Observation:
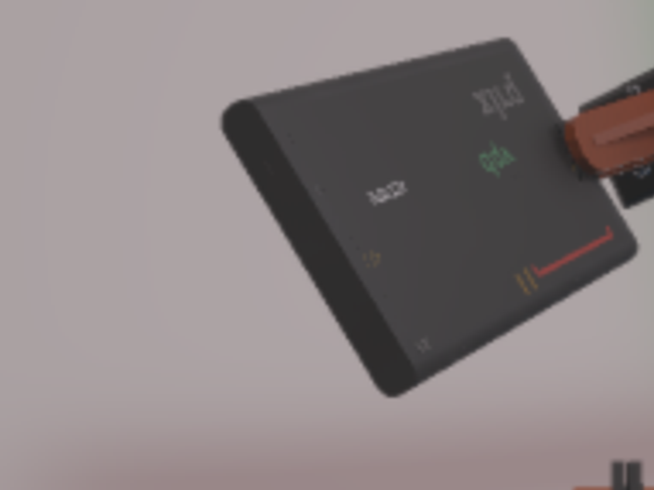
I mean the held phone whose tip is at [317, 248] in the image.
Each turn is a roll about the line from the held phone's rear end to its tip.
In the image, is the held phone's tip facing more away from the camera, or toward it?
Toward
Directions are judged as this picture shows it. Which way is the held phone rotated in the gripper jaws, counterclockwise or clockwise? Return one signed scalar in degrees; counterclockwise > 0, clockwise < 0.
7
